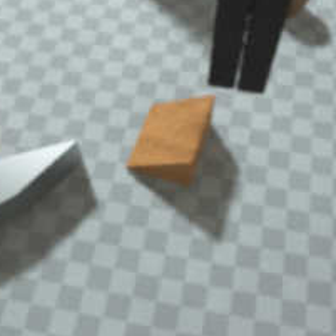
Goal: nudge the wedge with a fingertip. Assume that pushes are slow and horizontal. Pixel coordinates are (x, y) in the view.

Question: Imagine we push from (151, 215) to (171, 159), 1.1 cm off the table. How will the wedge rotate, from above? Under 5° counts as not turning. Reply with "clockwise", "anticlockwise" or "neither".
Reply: neither
